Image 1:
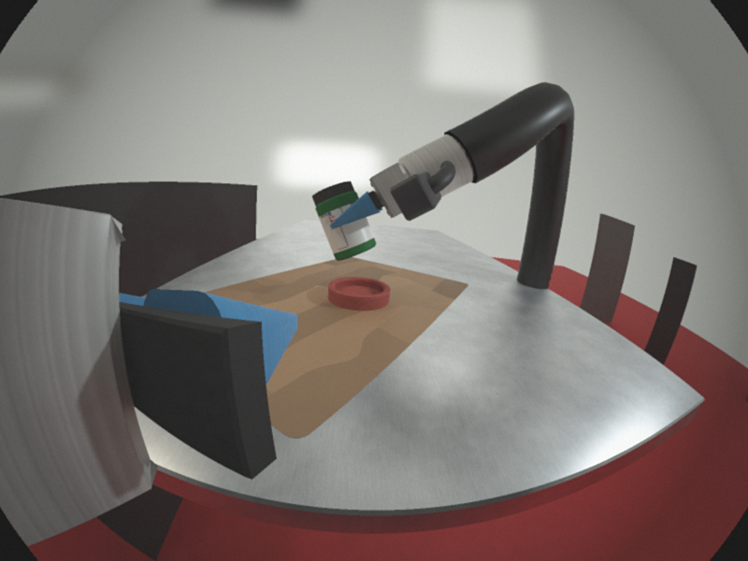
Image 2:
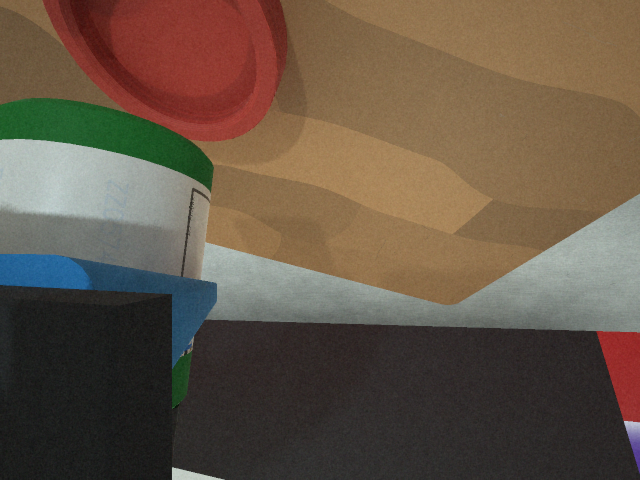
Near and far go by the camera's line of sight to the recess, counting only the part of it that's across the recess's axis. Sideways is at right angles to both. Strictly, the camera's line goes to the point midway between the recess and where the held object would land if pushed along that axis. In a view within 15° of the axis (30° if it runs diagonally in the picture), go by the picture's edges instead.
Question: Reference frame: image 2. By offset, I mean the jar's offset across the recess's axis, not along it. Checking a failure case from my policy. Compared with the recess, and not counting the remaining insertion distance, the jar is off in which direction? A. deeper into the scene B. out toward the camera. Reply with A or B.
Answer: A
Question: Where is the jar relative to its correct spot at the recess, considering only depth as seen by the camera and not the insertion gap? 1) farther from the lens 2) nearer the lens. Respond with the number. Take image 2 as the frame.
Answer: 1
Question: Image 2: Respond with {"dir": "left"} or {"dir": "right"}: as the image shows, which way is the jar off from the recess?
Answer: {"dir": "right"}
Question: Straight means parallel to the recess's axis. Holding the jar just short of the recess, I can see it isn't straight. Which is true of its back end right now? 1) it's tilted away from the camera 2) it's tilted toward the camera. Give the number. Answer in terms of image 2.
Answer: 1
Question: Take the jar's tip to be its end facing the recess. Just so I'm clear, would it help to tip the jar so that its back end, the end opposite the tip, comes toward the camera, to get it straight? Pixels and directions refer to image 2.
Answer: Yes
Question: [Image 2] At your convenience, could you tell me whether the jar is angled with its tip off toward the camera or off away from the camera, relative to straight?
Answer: Toward
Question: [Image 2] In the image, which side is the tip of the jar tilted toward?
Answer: Left
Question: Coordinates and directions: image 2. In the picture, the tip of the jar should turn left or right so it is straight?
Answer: right
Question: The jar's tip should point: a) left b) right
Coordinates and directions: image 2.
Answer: b
